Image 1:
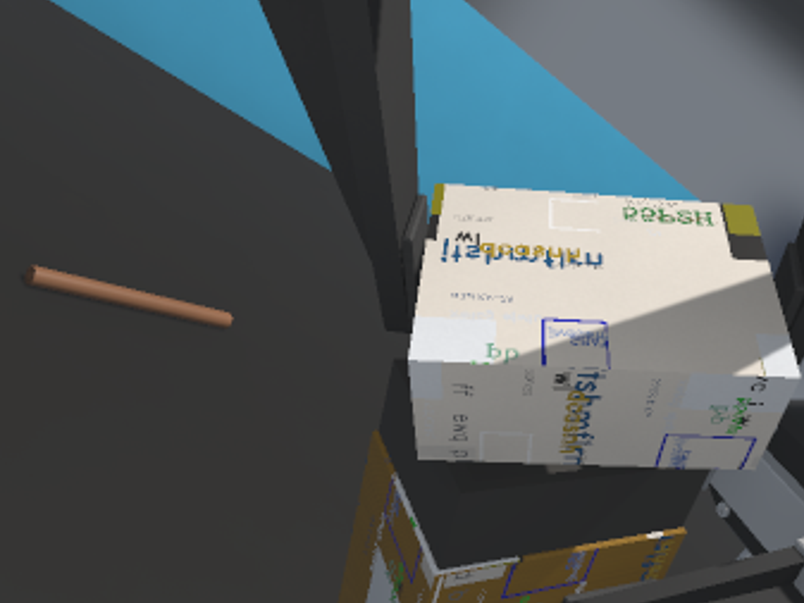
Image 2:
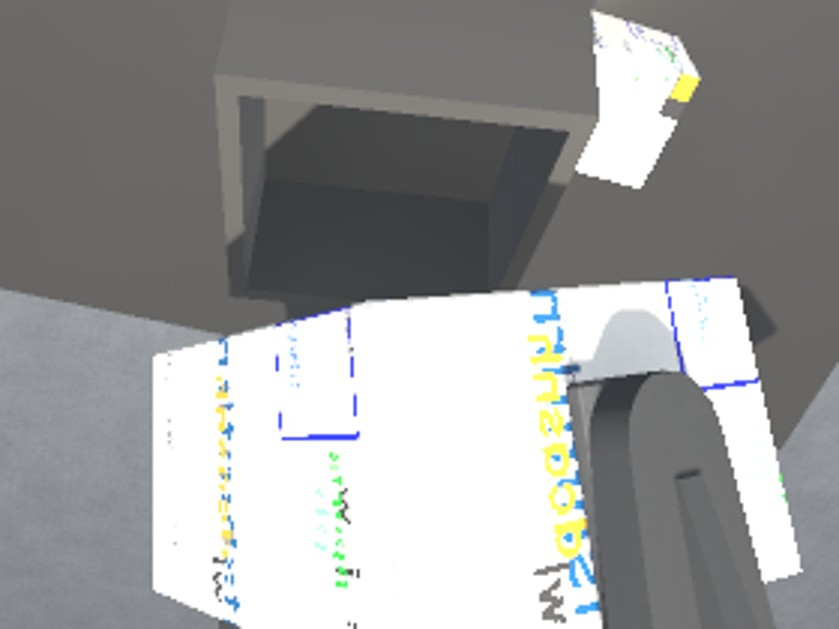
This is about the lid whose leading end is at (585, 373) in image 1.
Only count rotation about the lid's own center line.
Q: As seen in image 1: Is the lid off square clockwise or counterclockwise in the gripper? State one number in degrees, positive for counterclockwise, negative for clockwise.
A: 6

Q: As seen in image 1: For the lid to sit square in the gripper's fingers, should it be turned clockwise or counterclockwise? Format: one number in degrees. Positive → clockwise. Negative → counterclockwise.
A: 6

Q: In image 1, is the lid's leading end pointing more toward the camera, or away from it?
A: Away
